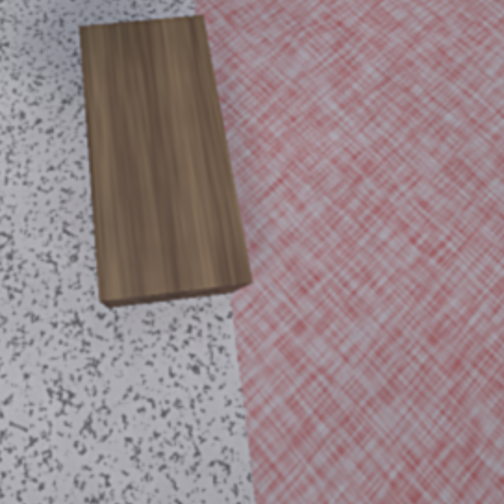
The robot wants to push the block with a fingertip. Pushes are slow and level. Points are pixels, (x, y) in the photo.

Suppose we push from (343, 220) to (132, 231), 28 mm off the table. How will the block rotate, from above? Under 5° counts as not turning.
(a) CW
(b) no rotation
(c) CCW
a

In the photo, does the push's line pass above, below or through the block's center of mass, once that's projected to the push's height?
Below it

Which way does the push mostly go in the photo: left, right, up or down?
left
